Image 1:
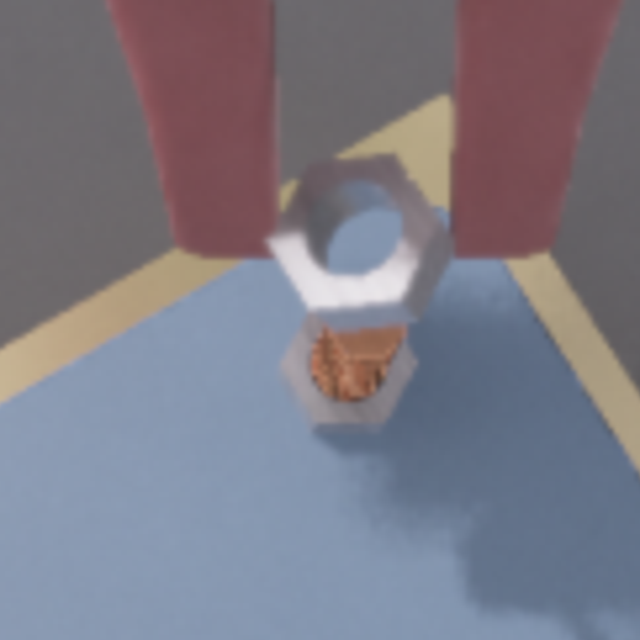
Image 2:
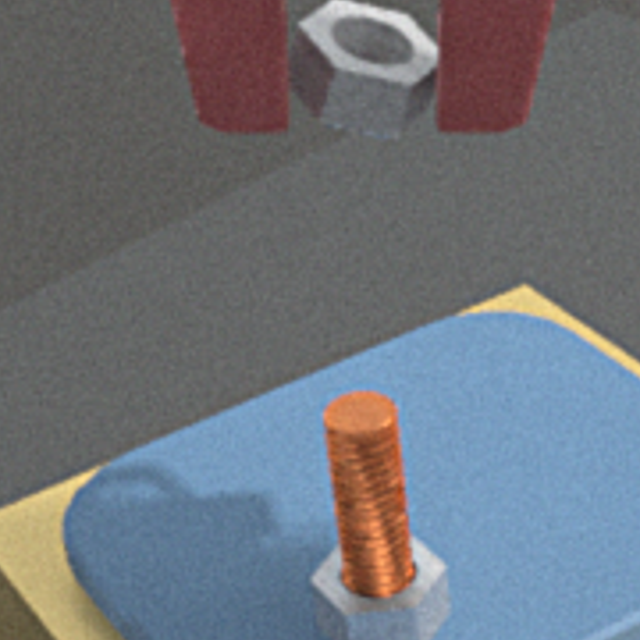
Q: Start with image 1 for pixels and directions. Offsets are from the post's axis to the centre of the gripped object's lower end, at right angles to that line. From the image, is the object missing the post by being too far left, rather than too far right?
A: Yes

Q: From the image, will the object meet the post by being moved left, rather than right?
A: No

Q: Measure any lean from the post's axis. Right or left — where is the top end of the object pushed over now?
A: It is pushed over to the left.

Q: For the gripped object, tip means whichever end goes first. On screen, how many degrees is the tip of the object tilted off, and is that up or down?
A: 6°, down

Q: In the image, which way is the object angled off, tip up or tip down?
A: Tip down

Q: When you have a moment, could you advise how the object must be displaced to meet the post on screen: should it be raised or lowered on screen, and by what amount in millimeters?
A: Raised, 2 mm
